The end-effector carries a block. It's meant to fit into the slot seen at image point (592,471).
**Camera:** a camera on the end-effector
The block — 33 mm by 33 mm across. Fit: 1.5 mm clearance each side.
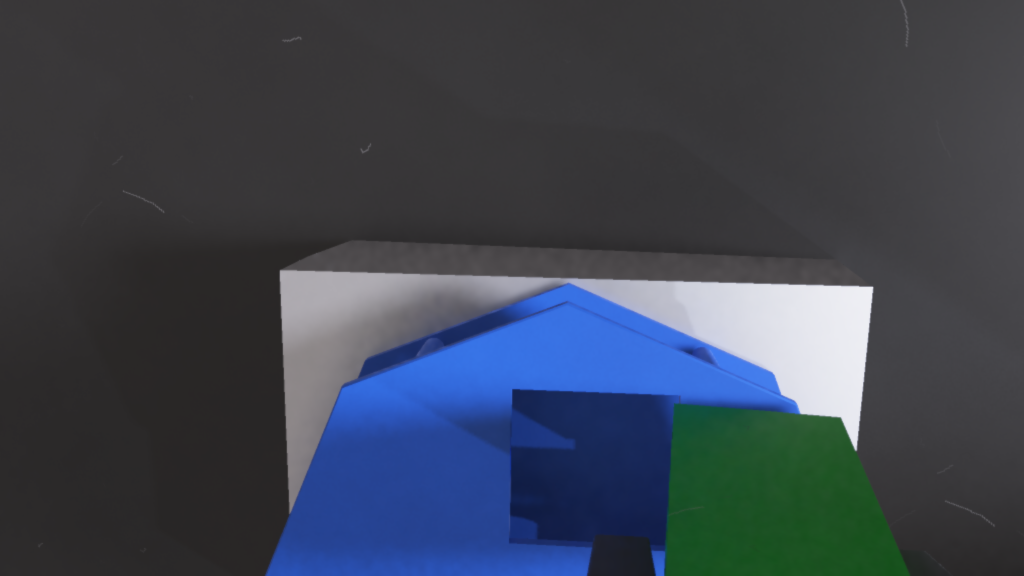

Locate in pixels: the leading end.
(749, 482)
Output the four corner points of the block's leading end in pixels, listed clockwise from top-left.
(674, 402), (840, 416), (824, 561), (665, 542)
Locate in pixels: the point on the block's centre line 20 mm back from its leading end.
(756, 532)
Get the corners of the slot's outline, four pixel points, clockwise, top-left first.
(511, 388), (680, 395), (671, 551), (508, 543)
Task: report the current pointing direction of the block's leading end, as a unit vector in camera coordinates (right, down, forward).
[0.20, -0.25, 0.95]
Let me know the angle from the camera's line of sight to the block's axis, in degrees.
27°
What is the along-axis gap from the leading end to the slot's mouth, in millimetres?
3 mm
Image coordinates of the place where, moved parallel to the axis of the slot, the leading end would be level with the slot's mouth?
(746, 475)
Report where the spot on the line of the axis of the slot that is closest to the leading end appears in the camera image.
(592, 477)
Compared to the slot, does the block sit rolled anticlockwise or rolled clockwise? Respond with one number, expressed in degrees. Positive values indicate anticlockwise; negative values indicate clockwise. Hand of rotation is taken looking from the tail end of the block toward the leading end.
0
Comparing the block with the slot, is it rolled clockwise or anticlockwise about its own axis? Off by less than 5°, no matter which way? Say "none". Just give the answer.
none
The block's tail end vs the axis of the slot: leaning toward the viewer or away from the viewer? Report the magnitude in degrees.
away, 1°
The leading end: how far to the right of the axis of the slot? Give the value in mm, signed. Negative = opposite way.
32
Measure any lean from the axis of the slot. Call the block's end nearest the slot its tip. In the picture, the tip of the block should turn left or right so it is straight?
left
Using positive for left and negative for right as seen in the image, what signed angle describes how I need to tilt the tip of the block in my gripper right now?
8°
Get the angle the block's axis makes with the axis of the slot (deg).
8°
